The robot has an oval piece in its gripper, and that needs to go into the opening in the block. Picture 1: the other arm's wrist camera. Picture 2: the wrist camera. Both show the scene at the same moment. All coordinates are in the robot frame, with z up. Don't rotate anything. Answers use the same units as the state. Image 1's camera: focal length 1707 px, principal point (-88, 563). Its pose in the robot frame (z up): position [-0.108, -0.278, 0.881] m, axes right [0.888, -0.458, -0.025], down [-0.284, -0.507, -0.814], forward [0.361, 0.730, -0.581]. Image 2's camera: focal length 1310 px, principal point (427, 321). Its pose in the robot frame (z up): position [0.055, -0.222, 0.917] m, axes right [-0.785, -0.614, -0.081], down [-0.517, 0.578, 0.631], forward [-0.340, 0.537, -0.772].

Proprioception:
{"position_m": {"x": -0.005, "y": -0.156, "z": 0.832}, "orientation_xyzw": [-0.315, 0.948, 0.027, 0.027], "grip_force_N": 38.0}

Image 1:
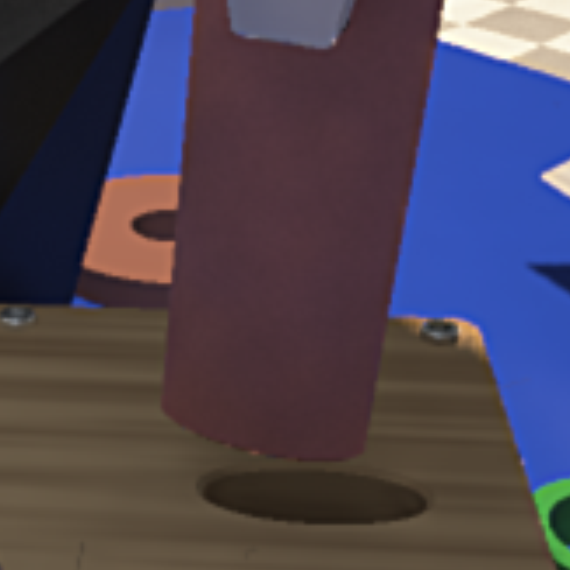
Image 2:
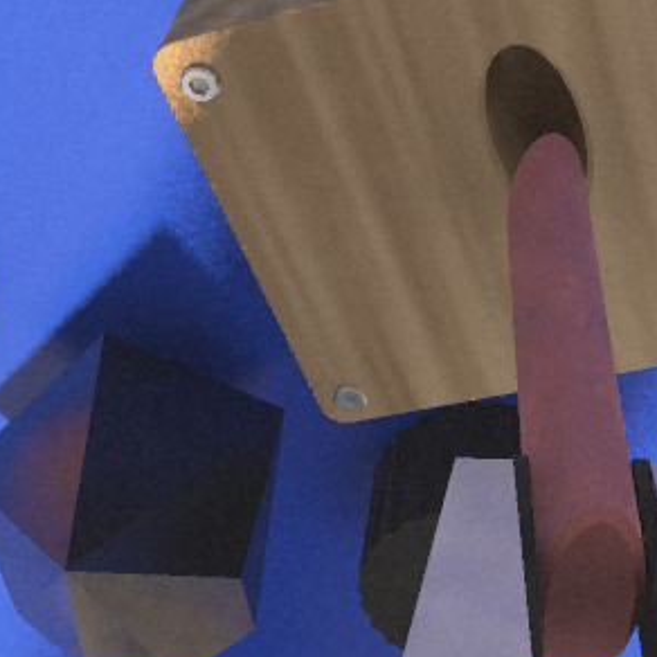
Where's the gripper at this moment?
{"x": -0.005, "y": -0.156, "z": 0.832}
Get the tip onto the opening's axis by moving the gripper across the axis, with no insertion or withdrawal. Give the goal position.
{"x": 0.000, "y": -0.160, "z": 0.832}
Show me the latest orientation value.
[-0.315, 0.948, 0.027, 0.027]
